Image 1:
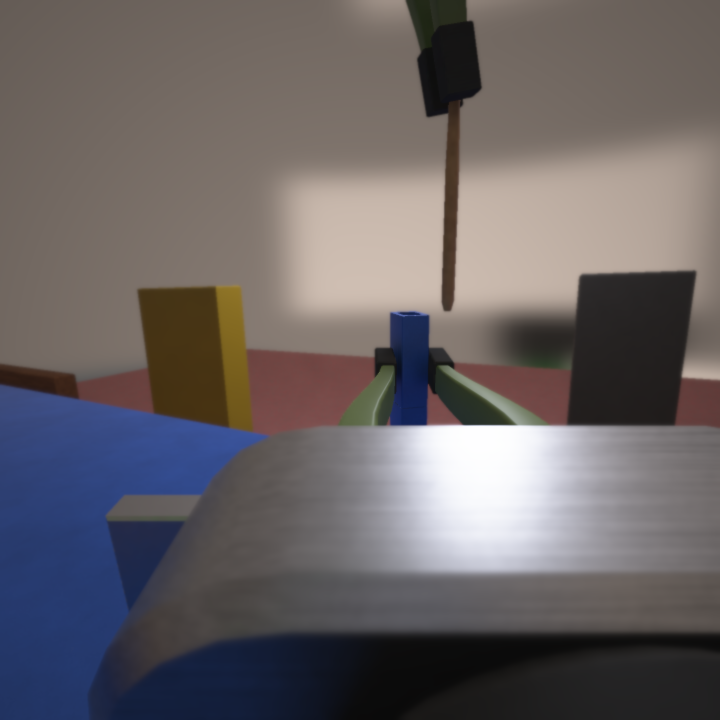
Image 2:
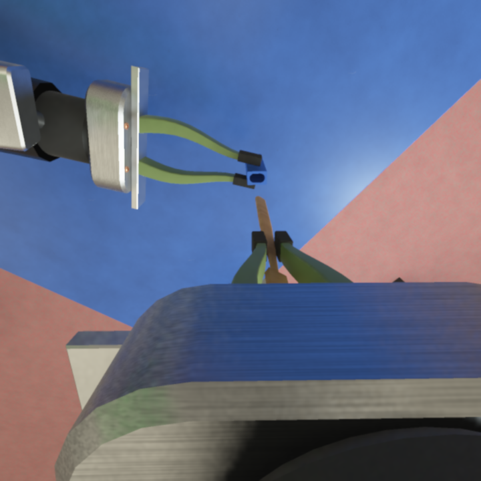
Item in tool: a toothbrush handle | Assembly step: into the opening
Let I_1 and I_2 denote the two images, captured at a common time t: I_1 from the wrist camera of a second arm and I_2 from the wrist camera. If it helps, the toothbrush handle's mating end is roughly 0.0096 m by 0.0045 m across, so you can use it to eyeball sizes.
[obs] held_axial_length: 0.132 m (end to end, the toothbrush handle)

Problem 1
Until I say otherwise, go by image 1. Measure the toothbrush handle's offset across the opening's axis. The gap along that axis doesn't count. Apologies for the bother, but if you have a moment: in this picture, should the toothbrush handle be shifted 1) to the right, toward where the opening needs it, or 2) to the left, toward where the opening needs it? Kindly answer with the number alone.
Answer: 2
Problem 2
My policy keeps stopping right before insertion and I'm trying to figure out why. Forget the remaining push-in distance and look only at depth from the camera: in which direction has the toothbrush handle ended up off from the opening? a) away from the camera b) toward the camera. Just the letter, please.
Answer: a
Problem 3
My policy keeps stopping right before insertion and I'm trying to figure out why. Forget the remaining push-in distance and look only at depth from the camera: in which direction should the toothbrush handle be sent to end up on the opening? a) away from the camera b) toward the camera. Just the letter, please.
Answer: b
